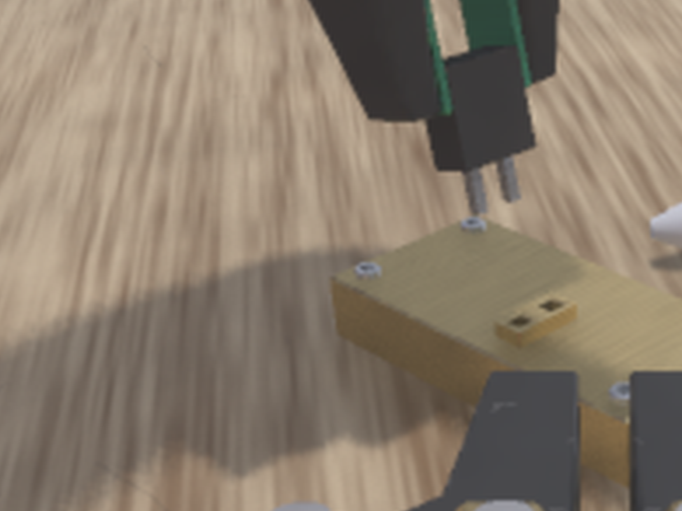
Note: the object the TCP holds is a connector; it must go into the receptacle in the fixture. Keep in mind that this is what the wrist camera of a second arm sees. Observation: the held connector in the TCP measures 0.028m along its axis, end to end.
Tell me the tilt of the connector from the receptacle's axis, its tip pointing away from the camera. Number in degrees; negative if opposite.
-11.0
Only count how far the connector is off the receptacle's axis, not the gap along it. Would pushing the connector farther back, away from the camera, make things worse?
Yes
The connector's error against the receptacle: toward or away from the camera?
Away
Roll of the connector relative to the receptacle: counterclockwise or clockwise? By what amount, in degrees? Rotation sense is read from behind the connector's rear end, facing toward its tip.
Can't tell exactly from this view: probably between 12.0° clockwise and 17.0° counterclockwise. A closer look or another angle would help.
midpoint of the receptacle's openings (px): (535, 312)
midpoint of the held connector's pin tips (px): (496, 206)
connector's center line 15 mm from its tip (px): (480, 126)
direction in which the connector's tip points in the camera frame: [0.17, 0.92, 0.35]
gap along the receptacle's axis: 17.2 mm
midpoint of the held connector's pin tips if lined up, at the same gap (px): (530, 227)
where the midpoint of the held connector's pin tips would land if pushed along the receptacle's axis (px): (501, 289)
